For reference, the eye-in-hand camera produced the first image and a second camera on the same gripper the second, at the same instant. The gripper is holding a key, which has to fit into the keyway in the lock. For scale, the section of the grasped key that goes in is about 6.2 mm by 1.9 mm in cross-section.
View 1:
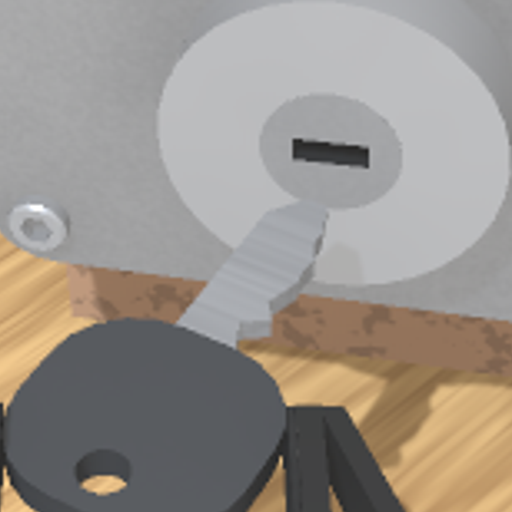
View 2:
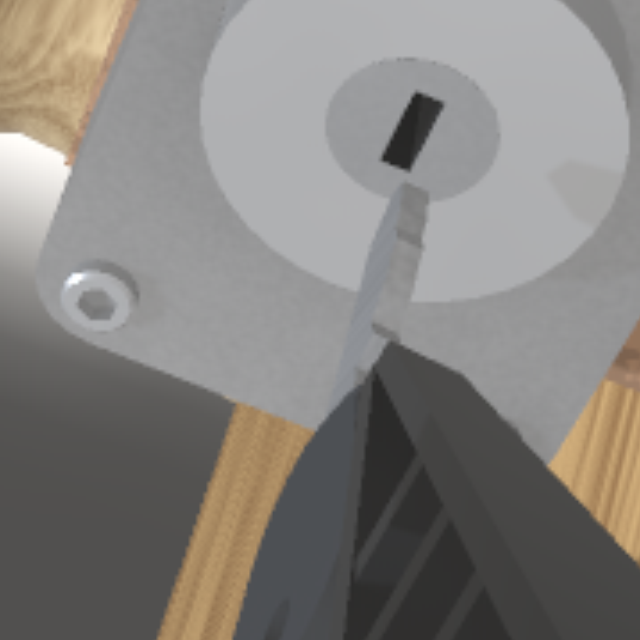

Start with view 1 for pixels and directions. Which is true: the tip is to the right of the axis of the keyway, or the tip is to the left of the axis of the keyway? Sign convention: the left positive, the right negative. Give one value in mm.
-0.3
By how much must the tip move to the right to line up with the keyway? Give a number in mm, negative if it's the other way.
-0.3
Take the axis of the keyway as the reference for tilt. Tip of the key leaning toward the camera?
Yes
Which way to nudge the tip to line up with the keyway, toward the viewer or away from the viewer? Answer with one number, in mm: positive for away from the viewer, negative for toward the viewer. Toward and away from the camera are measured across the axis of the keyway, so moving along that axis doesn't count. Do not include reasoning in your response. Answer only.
-0.5
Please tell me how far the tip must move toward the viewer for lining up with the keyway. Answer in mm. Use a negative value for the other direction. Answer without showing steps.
0.5
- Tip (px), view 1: (316, 211)
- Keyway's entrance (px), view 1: (330, 153)
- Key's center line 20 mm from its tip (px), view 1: (195, 366)
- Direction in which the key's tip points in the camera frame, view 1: [0.50, -0.64, 0.58]
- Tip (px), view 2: (410, 193)
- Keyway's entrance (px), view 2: (412, 131)
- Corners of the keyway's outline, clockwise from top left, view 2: (415, 90), (445, 102), (409, 172), (379, 160)
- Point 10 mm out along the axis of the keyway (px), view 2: (397, 219)
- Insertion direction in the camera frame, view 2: [0.14, -0.51, 0.85]
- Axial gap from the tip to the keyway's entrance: 7.1 mm
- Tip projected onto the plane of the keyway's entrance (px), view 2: (420, 132)
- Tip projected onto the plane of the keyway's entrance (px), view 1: (332, 158)
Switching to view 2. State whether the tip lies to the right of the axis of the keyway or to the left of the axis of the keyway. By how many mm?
Right, 0.6 mm
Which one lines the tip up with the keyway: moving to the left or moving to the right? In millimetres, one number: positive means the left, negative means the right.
0.6
